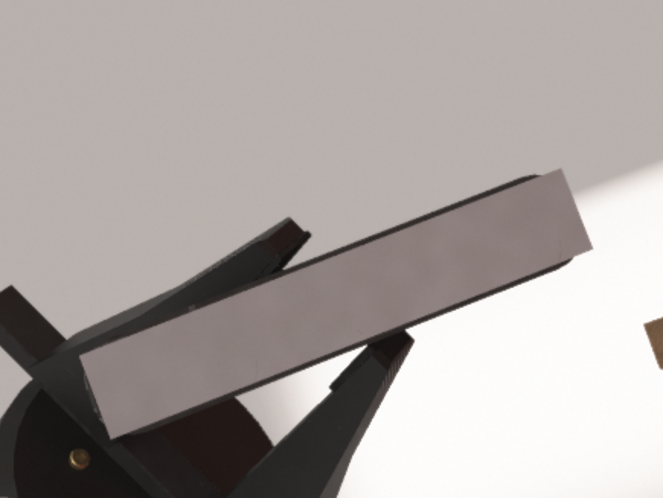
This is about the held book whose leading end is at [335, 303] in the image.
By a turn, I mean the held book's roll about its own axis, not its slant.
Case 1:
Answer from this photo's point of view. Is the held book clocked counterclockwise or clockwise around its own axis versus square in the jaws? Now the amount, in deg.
Clockwise, 24°
